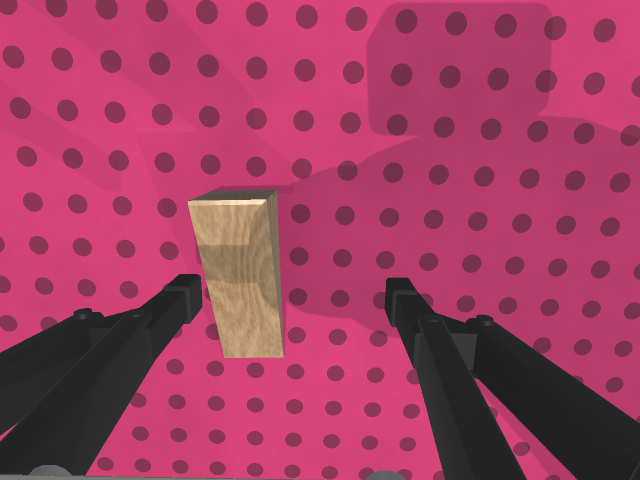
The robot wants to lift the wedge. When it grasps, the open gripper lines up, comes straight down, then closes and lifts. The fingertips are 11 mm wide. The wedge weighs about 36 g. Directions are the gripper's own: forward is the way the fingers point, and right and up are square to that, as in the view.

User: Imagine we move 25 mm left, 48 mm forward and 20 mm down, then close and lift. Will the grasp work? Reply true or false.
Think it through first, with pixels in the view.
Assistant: Open fingertips: [183, 293] and [319, 295]
Their height above the table: 6 mm
Way in: clear.
The fingers overlap it by 14 mm from their tips.
Width at the pads: 32 mm
Once gripped, the pads press on it head-on.
Weight: about 36 g
Center of mass: [243, 260], 20 mm horizontally from the middle of where it's gripped
The pads can hold that.
Answer: true
